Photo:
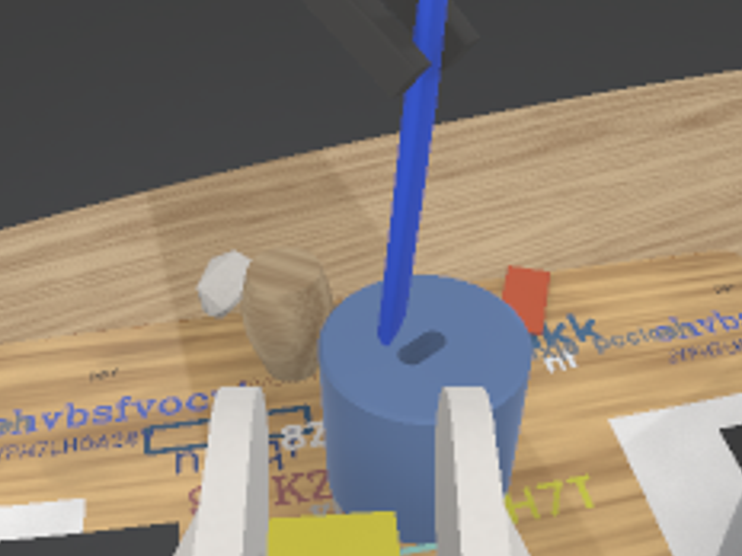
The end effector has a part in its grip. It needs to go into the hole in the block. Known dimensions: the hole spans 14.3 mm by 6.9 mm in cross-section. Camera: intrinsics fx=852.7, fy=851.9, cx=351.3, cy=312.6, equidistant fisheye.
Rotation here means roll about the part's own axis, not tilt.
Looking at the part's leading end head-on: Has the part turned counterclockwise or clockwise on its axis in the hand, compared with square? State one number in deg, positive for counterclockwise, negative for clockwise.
-16
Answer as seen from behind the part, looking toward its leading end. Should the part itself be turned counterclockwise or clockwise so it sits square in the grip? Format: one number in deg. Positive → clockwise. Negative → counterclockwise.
16
